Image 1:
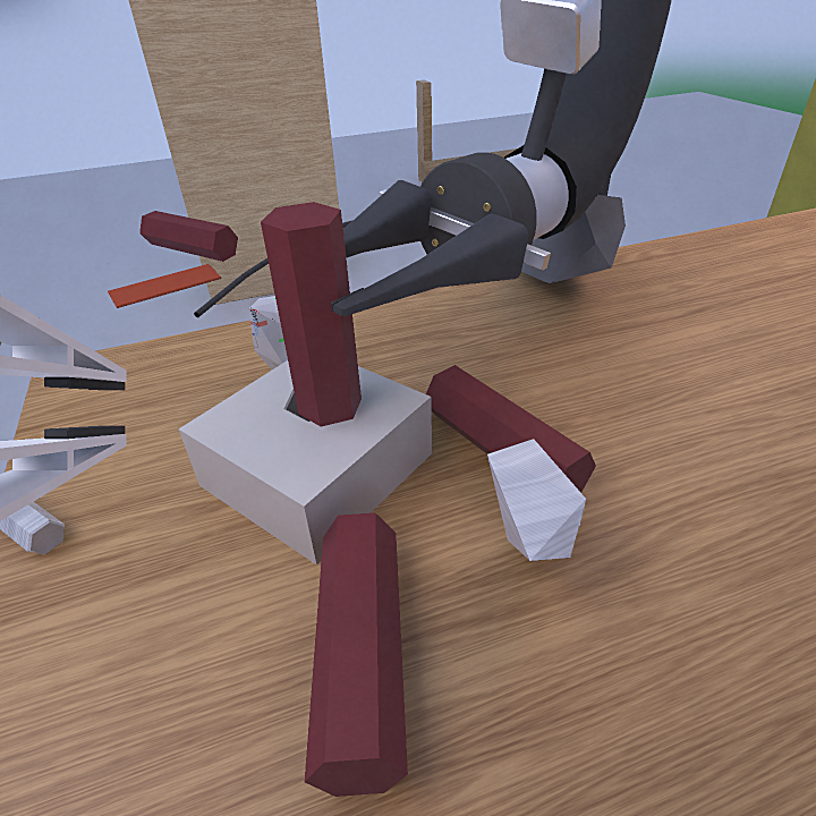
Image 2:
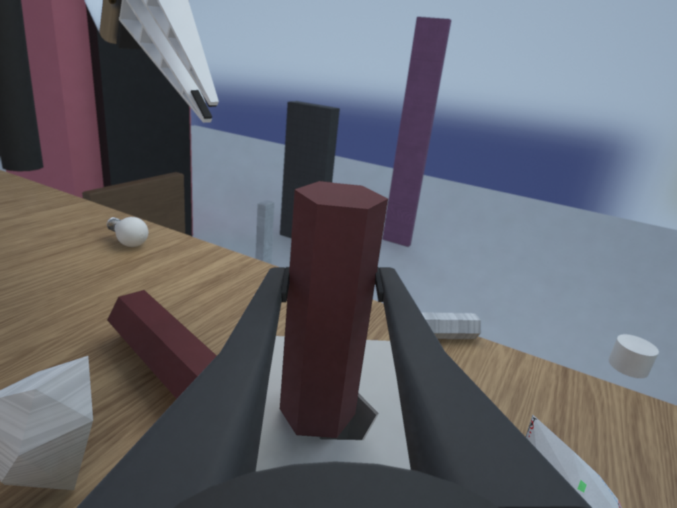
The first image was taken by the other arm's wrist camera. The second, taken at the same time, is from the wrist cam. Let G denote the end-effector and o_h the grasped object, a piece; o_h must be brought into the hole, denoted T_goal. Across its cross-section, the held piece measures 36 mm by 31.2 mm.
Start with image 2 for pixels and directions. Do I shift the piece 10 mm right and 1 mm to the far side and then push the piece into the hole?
Not yet. Twist the piece 4 degrees counterclockwise, as seen from its top. Then make that move, and slide it straight in.
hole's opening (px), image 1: (317, 399)
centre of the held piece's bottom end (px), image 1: (330, 406)
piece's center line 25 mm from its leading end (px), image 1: (324, 369)
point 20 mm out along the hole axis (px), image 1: (312, 370)
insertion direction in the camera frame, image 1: [0.04, 0.78, 0.62]
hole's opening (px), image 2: (339, 412)
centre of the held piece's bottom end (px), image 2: (317, 411)
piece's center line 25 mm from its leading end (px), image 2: (322, 368)
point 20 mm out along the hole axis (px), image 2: (343, 378)
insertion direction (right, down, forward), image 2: [-0.10, 0.91, 0.39]
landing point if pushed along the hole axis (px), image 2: (317, 411)
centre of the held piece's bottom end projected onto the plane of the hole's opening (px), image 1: (330, 406)
